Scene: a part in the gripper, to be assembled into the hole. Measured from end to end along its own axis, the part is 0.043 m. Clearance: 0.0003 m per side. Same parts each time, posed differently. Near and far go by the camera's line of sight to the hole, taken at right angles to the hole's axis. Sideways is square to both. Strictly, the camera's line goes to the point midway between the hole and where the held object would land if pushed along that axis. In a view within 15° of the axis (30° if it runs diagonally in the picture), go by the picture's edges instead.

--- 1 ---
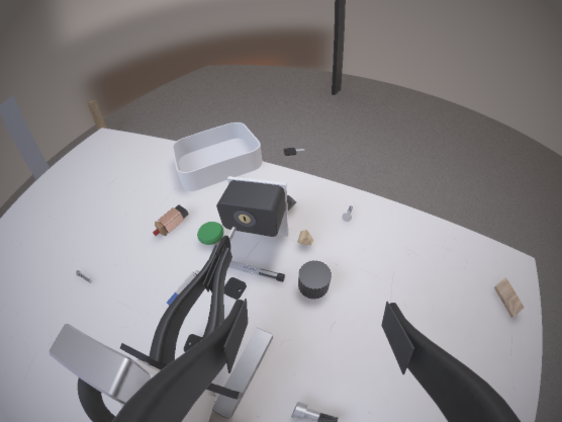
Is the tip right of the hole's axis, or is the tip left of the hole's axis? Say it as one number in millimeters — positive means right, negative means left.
-5

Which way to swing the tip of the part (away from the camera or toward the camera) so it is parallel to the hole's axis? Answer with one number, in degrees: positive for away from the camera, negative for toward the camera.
-0.9
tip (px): (235,227)

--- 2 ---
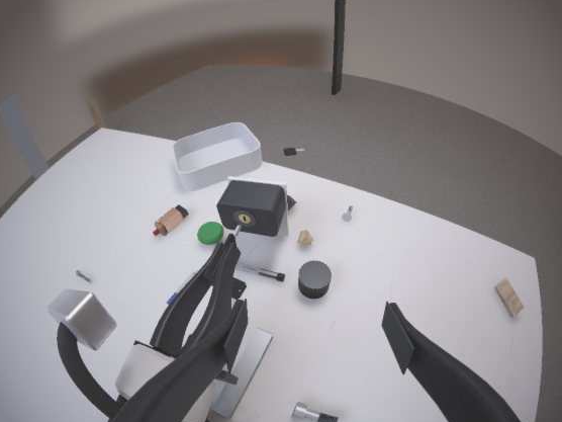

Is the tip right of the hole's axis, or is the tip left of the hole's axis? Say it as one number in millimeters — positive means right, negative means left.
-1

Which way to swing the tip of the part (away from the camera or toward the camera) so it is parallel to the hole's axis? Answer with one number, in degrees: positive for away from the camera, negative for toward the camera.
0.8
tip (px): (240,225)

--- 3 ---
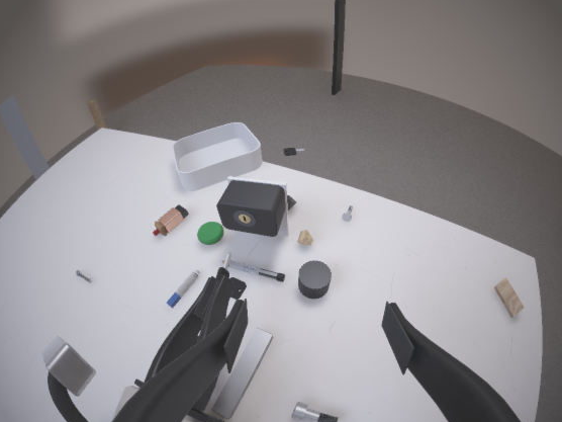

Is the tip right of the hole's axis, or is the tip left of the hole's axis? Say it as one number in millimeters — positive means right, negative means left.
1

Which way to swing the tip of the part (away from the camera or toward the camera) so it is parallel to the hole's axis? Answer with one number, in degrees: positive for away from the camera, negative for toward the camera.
12.7
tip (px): (230,252)
